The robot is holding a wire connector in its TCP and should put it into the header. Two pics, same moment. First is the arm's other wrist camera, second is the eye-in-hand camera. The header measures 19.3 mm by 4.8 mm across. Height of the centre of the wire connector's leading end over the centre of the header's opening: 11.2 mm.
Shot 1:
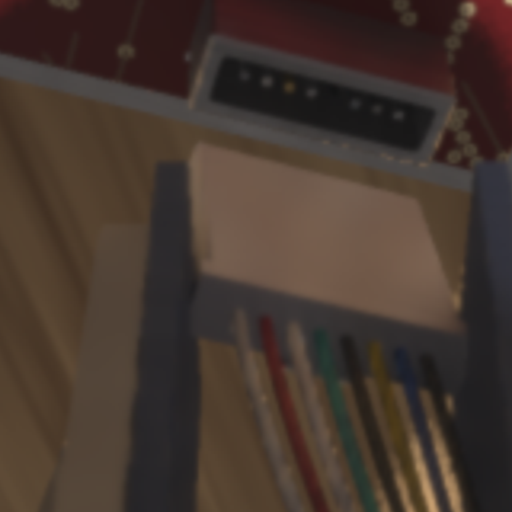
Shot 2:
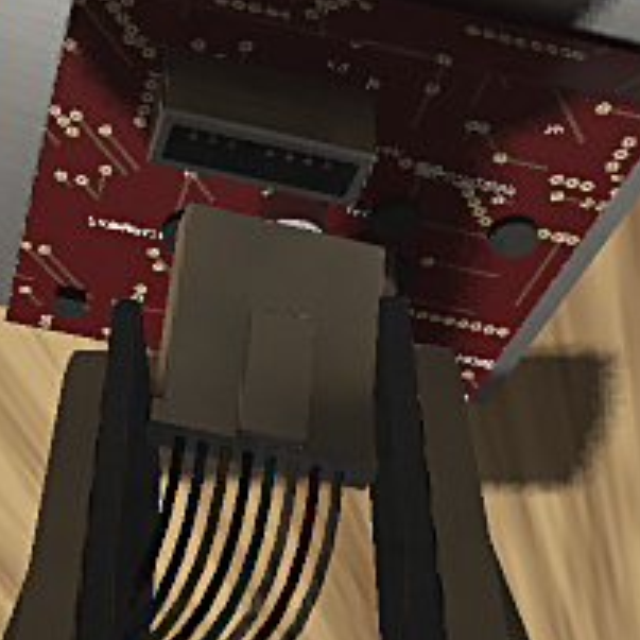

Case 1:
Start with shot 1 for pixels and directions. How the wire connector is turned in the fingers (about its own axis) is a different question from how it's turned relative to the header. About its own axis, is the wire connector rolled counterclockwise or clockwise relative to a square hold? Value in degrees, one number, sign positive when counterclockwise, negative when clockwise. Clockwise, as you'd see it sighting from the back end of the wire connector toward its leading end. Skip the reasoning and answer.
-18
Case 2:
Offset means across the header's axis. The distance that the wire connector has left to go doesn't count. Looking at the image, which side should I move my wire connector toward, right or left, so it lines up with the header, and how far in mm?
Right, 2.3 mm
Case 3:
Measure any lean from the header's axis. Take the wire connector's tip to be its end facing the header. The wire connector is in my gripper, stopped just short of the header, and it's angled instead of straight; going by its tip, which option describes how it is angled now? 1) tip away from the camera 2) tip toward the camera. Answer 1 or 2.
1
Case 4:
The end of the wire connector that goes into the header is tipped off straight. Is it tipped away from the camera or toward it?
away
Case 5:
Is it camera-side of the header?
No.
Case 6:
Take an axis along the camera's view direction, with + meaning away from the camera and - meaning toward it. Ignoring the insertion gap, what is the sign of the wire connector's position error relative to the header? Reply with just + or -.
+
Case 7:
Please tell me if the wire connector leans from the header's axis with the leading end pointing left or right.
left
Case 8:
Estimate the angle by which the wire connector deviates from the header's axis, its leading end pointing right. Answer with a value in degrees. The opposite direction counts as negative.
-5
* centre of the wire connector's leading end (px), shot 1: (300, 193)
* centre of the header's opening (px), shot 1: (323, 105)
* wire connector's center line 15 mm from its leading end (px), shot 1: (321, 283)
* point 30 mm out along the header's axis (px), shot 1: (340, 335)
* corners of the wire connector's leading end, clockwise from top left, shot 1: (196, 140), (419, 198), (400, 245), (180, 189)
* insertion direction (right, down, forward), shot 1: [-0.03, -0.66, 0.75]
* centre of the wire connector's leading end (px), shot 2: (281, 235)
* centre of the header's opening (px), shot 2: (260, 161)
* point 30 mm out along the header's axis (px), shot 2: (251, 403)
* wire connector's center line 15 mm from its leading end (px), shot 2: (267, 376)
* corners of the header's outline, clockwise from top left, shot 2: (172, 123), (360, 164), (344, 198), (161, 158)
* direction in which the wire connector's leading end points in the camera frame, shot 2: [0.14, -0.86, 0.49]
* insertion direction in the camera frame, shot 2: [0.09, -0.76, 0.64]
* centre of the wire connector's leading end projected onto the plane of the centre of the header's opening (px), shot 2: (282, 153)
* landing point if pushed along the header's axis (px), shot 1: (296, 116)
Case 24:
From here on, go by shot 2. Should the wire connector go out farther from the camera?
Yes
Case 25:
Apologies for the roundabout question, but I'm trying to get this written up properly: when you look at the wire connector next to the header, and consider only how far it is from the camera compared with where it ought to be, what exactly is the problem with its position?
It's too close to the camera
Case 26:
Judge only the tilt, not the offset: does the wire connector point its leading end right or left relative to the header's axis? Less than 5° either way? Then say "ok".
ok
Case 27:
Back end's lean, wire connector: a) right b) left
b
